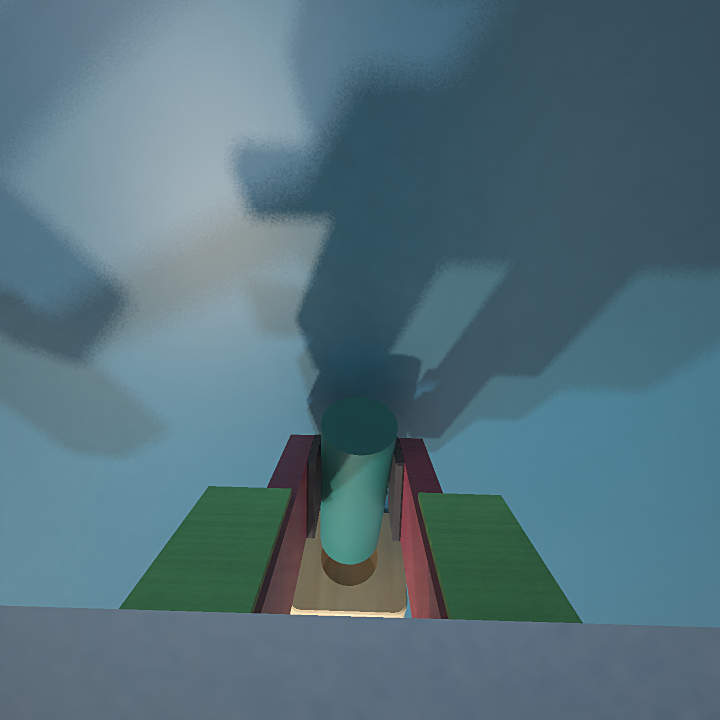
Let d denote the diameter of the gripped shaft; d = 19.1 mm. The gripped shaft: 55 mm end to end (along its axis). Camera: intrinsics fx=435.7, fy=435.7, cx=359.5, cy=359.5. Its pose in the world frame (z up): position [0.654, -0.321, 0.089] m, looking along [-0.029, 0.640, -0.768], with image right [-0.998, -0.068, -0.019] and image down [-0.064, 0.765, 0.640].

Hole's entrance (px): [349, 556]
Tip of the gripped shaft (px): [349, 535]
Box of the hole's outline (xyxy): [320, 529, 377, 585]
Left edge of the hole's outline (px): [320, 555]
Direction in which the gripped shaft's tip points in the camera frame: [-0.06, 0.76, 0.64]
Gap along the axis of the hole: 9.4 mm
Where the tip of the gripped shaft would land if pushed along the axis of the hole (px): [349, 549]
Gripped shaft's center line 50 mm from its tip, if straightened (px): [352, 435]
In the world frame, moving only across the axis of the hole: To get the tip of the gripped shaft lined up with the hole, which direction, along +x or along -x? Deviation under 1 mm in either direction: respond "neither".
neither
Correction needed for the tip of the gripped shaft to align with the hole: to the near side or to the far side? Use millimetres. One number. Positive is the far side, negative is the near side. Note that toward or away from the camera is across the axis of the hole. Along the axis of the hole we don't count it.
-2.4
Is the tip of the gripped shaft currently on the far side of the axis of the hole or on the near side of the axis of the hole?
Far side
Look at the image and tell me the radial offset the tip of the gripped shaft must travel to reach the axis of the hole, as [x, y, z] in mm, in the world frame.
[-0.2, 0.0, 2.4]
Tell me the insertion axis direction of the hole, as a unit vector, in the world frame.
[-0.04, 1.00, 0.00]
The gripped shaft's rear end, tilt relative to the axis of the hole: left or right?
Right
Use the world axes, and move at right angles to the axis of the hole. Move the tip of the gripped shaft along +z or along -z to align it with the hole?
+z
